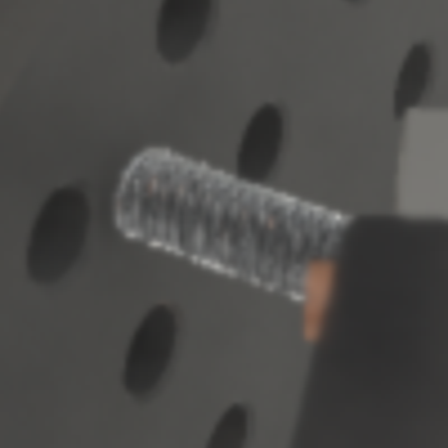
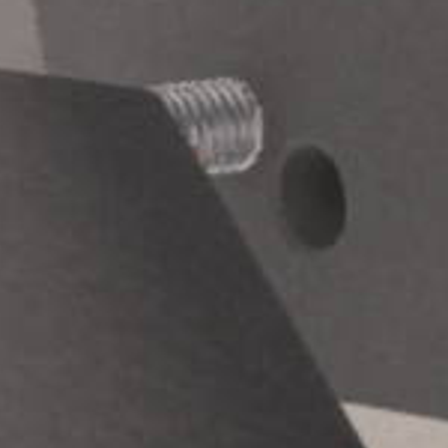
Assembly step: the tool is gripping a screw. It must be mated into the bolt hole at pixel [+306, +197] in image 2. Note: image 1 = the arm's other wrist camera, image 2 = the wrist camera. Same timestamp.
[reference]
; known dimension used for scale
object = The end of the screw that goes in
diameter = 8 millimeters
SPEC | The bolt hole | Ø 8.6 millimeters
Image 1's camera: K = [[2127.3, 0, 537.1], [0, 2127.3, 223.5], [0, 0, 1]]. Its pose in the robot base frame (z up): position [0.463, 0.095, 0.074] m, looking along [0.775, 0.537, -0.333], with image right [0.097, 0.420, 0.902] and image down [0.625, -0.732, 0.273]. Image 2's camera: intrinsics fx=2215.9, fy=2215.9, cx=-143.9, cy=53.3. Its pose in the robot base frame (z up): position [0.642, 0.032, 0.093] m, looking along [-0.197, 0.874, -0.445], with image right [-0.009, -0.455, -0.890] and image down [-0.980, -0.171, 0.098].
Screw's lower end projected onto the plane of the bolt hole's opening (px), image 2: (239, 123)
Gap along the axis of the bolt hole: 0.3 mm
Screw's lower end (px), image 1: (139, 190)
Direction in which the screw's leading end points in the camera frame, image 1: [-0.89, -0.31, 0.34]
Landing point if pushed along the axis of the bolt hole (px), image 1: (136, 189)
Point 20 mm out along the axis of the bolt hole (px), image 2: (99, 230)
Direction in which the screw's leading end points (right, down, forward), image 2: [0.87, -0.08, 0.48]

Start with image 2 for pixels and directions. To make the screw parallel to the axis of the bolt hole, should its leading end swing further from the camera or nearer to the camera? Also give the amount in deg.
Nearer, 2°

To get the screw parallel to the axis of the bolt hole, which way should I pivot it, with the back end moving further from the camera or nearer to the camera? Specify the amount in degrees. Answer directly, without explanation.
Further, 2°

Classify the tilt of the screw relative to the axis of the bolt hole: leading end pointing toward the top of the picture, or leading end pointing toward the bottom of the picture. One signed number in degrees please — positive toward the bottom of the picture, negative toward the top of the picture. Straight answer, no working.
1

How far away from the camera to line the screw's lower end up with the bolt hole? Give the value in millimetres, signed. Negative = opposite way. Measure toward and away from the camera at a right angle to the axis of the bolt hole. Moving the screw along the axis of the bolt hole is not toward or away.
-7.5

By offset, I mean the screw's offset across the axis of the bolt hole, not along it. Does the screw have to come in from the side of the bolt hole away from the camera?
Yes
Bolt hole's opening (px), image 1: (64, 237)
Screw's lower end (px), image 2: (236, 123)
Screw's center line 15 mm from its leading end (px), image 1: (288, 246)
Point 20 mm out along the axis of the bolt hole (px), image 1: (275, 307)

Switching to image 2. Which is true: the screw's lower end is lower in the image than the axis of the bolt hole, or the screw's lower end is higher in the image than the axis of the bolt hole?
Higher
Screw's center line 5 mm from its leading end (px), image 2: (188, 129)

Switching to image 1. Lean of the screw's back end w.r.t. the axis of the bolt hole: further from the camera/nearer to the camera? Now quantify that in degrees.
0°
